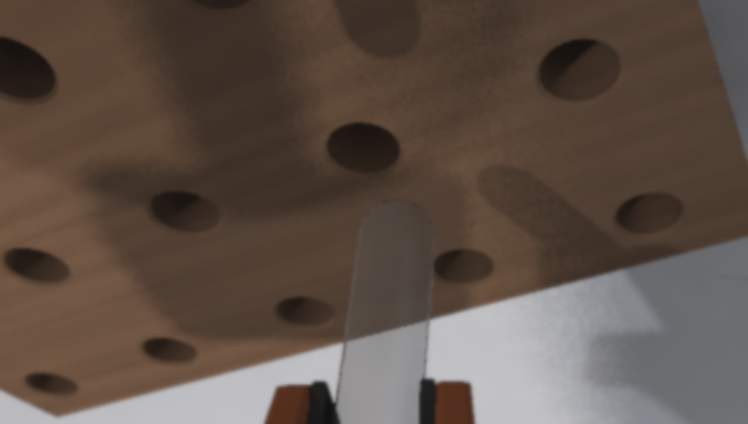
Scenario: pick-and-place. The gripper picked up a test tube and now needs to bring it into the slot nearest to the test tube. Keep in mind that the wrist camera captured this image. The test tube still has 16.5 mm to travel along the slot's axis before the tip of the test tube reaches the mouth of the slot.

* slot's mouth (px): (363, 151)
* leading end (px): (400, 207)
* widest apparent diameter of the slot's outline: 74 px
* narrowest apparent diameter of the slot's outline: 50 px
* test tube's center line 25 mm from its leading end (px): (379, 401)
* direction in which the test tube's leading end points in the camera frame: [0.04, -0.78, 0.62]
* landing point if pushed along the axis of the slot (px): (406, 110)

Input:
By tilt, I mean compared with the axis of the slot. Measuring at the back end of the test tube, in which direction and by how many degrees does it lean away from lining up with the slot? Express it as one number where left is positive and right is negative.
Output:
+2.1°

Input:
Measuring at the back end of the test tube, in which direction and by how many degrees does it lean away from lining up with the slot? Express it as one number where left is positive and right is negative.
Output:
+2.1°

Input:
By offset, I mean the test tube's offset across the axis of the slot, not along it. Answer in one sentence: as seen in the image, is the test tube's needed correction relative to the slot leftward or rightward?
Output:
Its needed correction is leftward.

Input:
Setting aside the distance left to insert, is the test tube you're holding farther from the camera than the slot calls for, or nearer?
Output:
Nearer

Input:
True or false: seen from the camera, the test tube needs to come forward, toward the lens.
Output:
False
